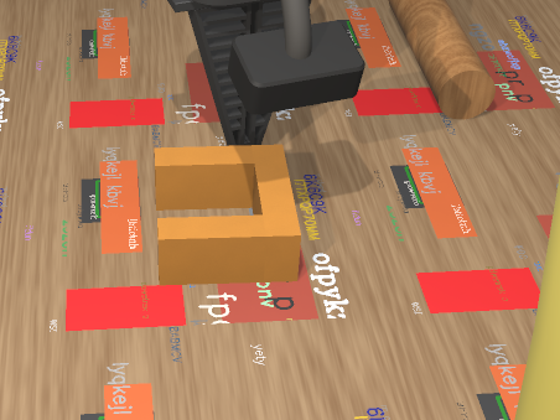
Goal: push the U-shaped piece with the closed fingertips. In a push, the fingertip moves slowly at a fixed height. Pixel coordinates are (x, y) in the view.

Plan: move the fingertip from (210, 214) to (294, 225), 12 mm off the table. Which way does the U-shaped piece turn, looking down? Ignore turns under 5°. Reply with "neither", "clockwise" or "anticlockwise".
neither
